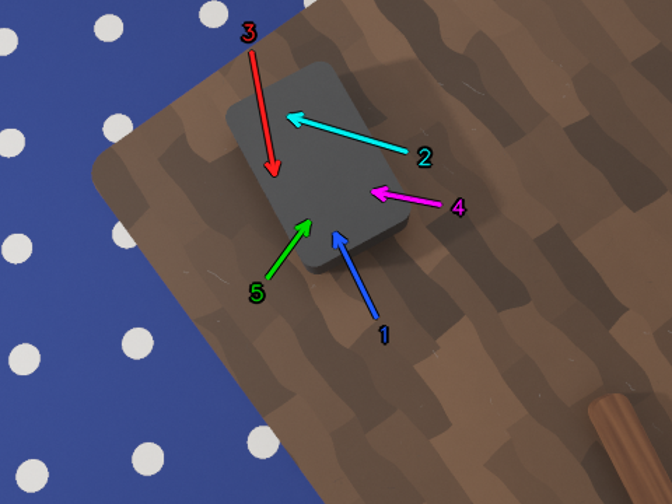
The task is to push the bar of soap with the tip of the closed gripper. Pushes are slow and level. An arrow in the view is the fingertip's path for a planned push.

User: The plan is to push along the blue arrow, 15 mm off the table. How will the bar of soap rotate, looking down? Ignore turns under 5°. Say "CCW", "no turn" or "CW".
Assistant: no turn
